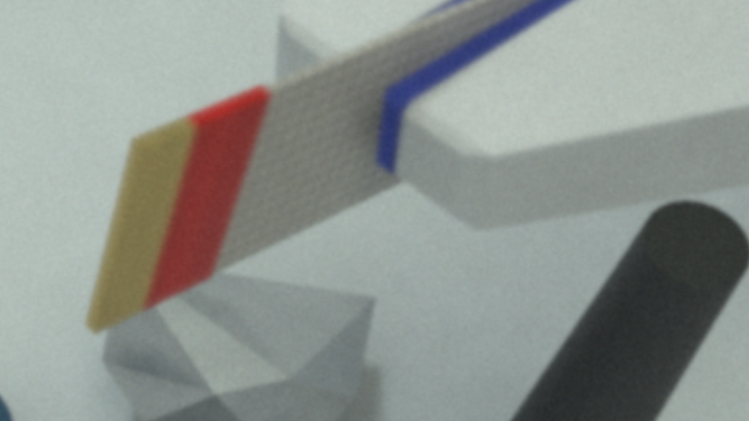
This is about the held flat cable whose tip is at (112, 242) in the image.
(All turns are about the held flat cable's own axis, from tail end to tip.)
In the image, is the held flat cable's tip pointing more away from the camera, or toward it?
toward
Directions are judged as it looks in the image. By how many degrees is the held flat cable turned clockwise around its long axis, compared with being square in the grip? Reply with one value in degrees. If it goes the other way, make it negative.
+7
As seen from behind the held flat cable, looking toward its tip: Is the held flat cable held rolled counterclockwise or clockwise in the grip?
counterclockwise
